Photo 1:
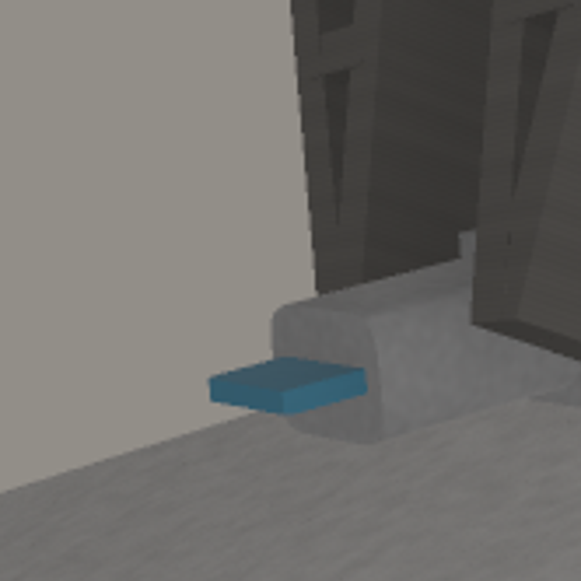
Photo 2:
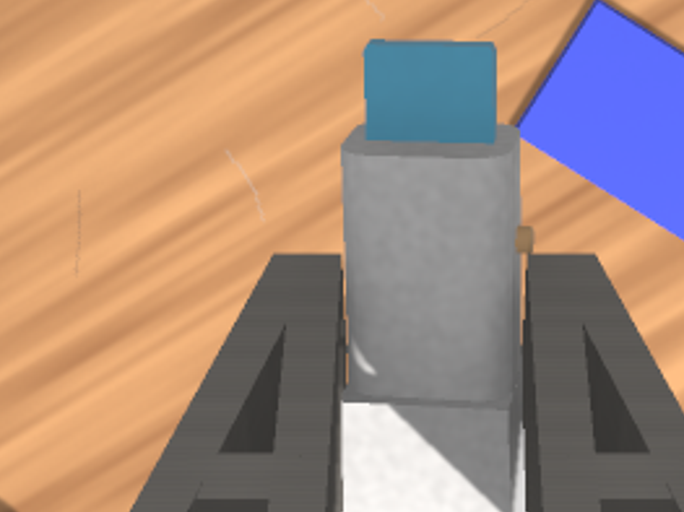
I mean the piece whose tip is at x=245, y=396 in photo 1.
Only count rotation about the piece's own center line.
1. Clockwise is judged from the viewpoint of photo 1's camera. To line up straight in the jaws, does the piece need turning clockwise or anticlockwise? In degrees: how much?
9 deg anticlockwise
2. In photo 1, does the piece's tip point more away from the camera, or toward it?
Toward
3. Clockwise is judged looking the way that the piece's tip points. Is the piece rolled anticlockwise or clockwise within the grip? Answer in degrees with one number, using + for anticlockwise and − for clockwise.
+9
